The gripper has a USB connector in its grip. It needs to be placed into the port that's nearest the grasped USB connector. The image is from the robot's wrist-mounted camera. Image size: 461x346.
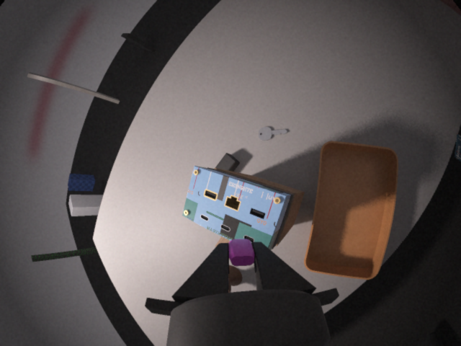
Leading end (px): (239, 239)
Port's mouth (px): (248, 238)
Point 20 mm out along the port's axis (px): (238, 245)
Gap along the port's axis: 20 mm
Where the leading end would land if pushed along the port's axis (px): (249, 233)
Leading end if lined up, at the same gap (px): (238, 245)

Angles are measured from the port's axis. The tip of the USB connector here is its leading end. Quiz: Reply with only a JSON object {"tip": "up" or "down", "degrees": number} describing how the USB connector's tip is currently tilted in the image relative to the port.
{"tip": "up", "degrees": 9}

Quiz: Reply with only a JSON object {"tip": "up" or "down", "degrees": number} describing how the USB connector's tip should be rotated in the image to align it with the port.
{"tip": "down", "degrees": 9}

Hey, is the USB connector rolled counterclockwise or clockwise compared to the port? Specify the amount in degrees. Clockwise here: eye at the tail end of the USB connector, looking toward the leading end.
16° counterclockwise

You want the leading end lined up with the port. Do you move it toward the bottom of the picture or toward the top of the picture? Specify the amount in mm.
4 mm down

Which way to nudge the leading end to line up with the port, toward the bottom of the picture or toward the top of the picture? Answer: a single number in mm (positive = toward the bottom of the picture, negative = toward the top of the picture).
+4

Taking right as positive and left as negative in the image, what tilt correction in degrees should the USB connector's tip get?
29°
